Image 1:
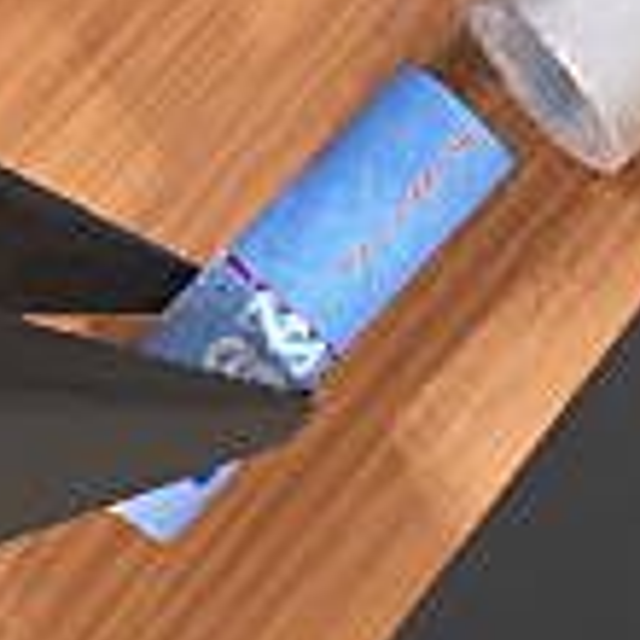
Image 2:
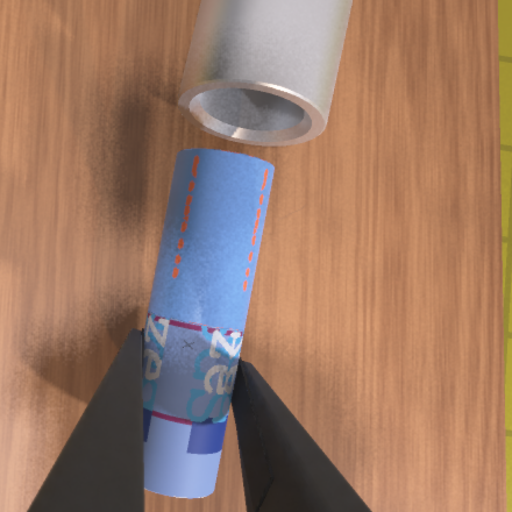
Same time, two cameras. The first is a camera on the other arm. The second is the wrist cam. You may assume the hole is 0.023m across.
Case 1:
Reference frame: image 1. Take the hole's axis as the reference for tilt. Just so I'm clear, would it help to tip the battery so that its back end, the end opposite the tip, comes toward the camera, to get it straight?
Yes
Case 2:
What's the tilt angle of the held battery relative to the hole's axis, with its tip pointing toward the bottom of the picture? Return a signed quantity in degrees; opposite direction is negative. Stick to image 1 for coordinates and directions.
-6.5
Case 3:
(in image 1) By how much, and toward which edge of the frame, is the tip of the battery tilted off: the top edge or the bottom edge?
6.5° toward the top edge
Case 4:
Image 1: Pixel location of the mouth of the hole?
(537, 82)
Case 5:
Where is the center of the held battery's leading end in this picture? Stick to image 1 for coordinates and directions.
(457, 112)
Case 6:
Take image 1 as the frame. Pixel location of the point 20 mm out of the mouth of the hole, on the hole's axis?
(429, 174)
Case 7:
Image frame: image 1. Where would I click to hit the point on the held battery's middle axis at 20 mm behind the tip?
(357, 219)
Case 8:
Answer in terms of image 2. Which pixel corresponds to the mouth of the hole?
(249, 117)
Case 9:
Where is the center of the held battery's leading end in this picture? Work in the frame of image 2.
(225, 160)
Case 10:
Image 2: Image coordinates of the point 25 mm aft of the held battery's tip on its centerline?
(204, 274)
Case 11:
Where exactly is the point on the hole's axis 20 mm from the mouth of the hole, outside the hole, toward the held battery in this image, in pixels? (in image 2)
(229, 203)
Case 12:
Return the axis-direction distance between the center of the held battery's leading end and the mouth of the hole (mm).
12
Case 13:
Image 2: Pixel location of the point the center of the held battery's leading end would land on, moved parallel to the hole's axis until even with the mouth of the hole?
(236, 110)
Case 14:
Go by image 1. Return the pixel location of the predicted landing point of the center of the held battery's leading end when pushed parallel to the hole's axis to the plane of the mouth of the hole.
(519, 60)
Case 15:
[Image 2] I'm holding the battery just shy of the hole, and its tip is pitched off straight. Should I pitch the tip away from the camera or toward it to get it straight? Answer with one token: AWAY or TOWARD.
AWAY
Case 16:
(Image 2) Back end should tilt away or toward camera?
toward
